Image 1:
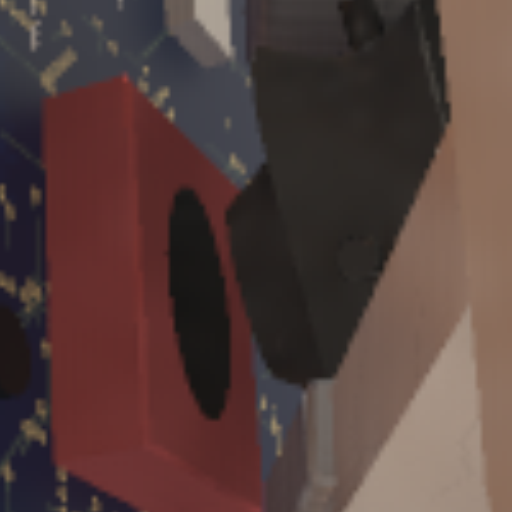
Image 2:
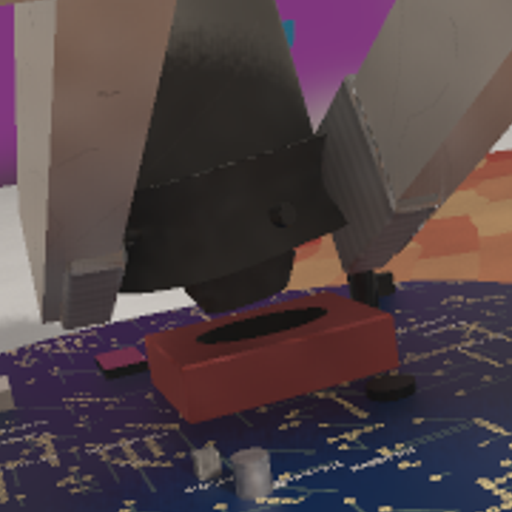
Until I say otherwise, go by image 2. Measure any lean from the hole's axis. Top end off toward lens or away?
away
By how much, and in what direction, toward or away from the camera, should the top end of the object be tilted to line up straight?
2° toward the camera
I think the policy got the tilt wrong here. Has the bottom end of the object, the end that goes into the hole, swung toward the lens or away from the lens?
toward
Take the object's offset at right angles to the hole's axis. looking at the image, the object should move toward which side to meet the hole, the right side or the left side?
the right side
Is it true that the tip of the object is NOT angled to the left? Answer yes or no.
yes
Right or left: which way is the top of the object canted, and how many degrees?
Left, 5 degrees
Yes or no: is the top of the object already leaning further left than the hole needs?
yes
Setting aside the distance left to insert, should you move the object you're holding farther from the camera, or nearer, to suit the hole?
Nearer
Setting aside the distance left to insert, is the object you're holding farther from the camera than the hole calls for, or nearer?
Farther
